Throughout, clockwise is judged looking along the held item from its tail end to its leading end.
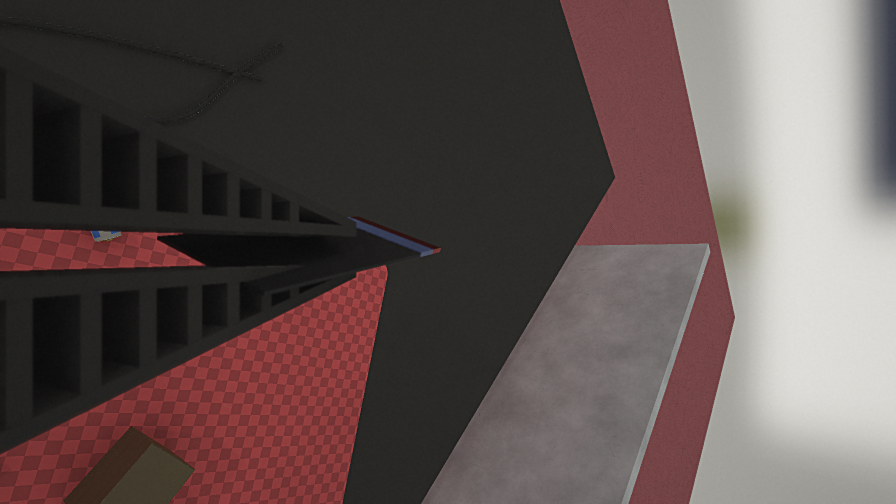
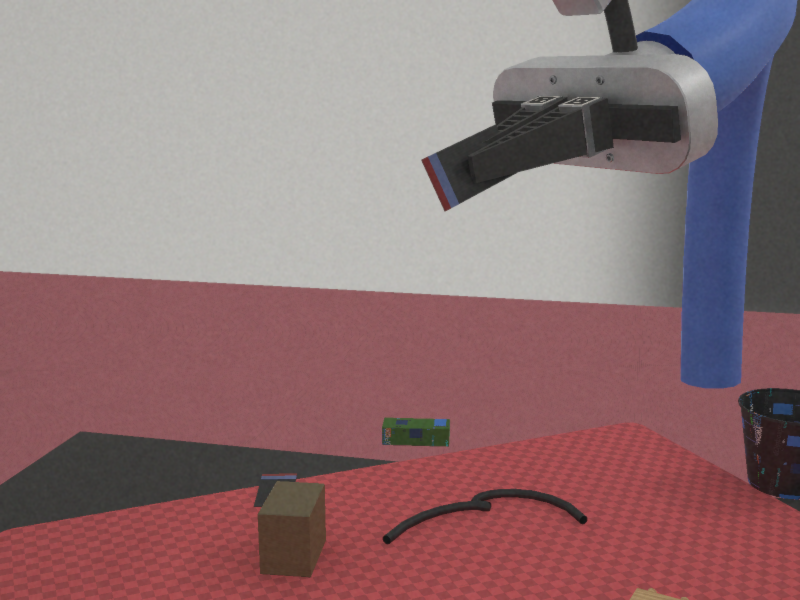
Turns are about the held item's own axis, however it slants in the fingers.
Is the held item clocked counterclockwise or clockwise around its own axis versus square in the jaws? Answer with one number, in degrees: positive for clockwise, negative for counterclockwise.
19
